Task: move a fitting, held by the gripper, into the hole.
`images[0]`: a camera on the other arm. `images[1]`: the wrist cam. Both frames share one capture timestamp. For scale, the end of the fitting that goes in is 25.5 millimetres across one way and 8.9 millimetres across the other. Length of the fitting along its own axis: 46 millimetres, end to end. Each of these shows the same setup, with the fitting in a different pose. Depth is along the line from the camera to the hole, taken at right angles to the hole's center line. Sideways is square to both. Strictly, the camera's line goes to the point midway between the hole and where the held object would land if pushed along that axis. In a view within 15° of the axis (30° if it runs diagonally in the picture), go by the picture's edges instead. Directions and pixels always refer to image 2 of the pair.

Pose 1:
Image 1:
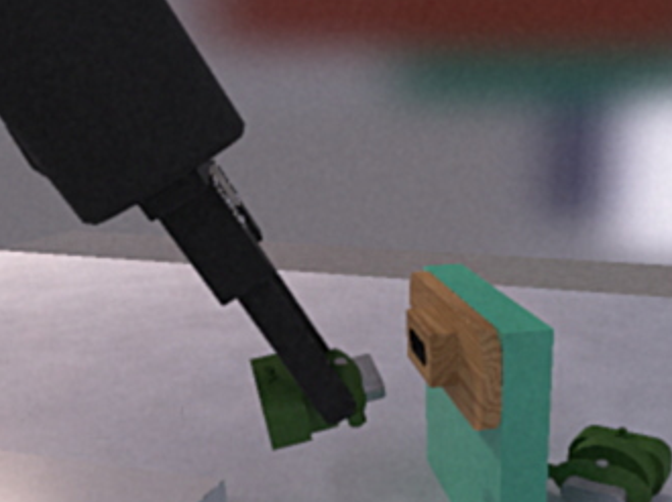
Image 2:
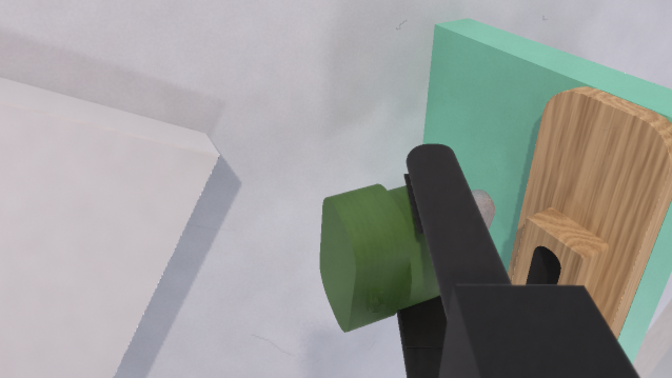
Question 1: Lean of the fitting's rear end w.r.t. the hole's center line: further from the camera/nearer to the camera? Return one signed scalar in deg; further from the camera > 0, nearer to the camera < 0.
6.3

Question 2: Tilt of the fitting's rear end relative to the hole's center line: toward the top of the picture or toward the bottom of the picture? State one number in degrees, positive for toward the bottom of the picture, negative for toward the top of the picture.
-4.9

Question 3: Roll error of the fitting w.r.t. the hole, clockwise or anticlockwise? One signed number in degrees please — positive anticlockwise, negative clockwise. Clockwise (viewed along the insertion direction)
-12.5
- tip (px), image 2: (478, 222)
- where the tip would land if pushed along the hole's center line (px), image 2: (509, 209)

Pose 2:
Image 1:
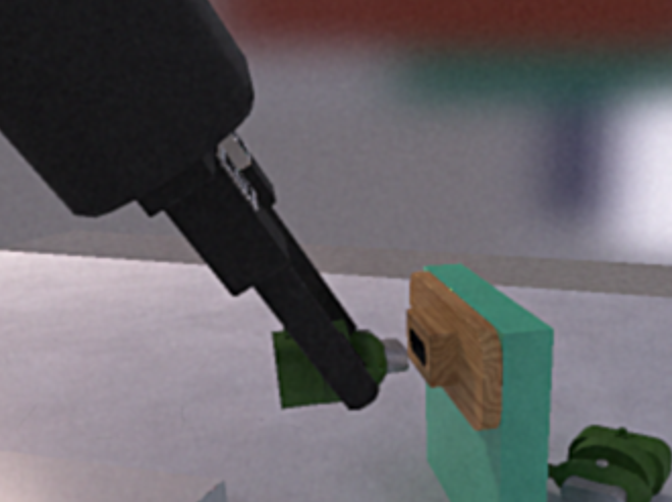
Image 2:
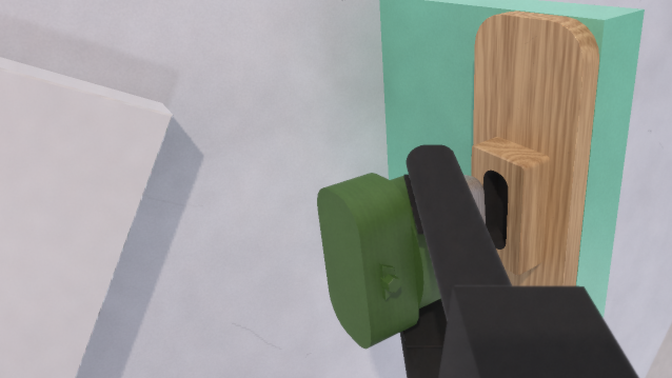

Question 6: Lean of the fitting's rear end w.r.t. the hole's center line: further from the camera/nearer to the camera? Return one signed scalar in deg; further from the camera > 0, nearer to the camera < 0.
0.3

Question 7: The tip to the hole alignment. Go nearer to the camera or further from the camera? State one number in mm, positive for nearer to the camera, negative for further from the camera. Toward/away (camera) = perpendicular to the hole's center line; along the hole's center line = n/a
1.7

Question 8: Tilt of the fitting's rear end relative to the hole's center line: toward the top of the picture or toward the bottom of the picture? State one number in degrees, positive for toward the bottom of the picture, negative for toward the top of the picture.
-2.2

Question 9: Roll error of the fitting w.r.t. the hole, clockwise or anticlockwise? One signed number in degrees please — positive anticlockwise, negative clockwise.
6.5
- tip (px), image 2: (474, 214)
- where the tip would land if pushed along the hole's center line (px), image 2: (489, 207)

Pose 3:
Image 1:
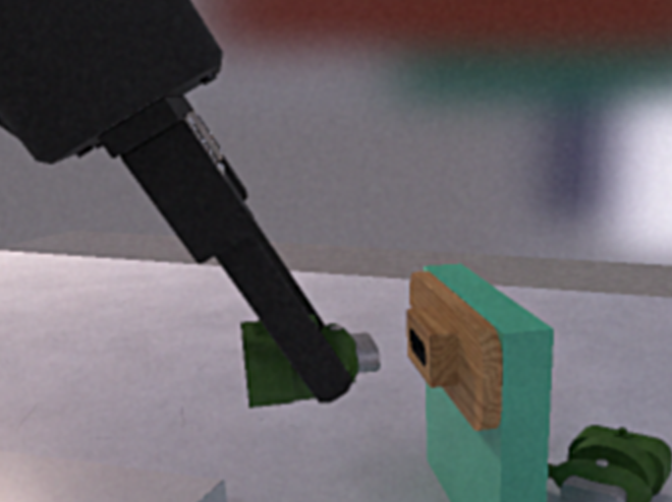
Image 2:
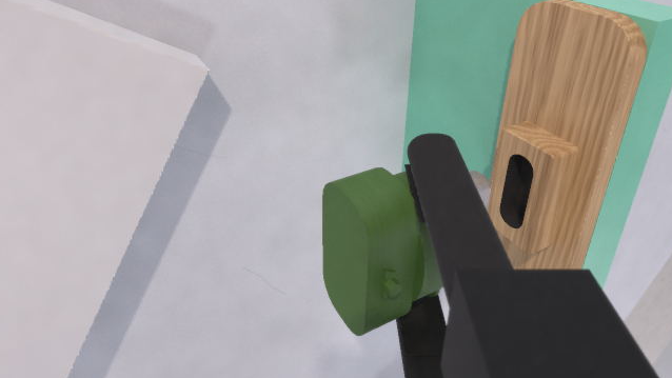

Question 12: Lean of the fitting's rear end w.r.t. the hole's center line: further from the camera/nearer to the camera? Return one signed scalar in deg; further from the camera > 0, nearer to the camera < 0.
0.0

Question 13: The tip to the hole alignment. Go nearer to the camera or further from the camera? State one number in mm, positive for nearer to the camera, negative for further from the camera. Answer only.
0.0

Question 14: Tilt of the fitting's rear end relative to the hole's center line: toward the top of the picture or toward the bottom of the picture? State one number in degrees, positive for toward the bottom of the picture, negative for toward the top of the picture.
0.0

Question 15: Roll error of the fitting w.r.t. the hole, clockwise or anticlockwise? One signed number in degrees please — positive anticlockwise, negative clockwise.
0.0
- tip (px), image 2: (476, 207)
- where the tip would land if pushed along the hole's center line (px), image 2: (515, 192)
